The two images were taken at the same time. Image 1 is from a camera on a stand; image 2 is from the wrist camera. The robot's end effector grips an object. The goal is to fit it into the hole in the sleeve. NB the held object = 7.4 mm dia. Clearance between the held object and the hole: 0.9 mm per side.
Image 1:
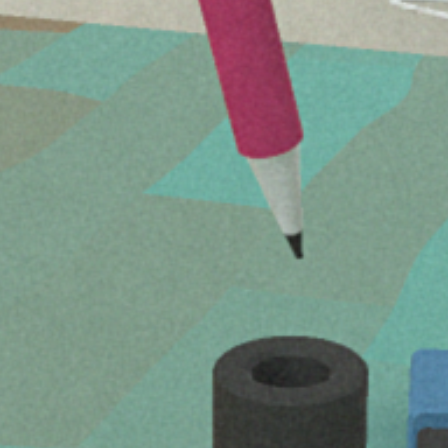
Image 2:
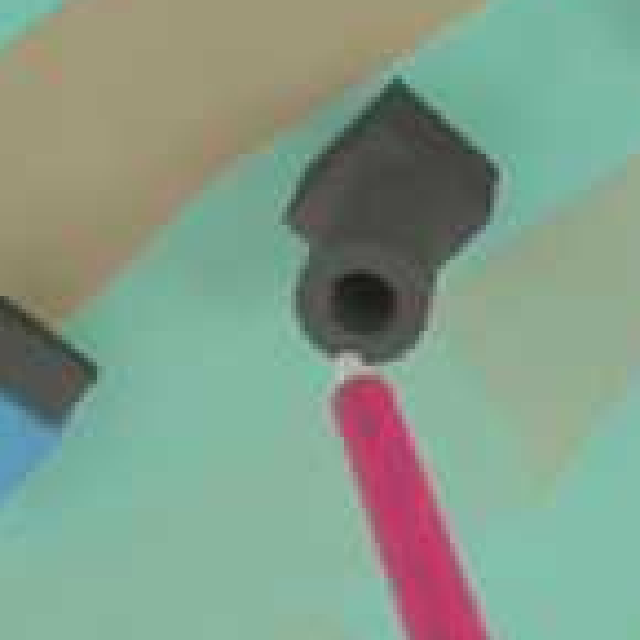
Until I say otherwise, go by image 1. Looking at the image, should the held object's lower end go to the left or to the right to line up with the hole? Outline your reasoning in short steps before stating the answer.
Leading end at x=299, y=257, hole at x=290, y=366
Gap along the axis ≈ 13.5 mm
Pushed straight in, it lands at x=298, y=367
Its miss has a component of 7.3 px to the right
Scale that way ≈ 8.76 px/mm
Offset = 7.3 / 8.76 = 0.8 mm
Answer: left
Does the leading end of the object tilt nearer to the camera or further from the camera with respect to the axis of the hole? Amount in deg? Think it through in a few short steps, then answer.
If it were straight, the object would be seen about 68° from end-on
It's seen about 58° from end-on
Its rear end leans 68 - 58 = 10° nearer to the camera, so its leading end points further from the camera
Answer: 10° further
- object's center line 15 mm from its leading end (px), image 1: x=270, y=142
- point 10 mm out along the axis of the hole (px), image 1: x=291, y=285
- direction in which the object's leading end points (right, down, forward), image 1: [0.19, 0.87, 0.46]
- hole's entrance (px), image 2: x=361, y=306
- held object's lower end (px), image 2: x=343, y=347
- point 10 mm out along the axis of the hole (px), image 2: x=351, y=339
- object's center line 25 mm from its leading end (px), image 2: x=376, y=440
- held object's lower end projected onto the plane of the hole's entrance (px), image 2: x=356, y=302
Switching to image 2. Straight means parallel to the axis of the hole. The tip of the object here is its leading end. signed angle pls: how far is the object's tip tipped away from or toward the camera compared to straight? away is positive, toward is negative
+5°
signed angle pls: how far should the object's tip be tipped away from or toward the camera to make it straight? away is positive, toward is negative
-5°
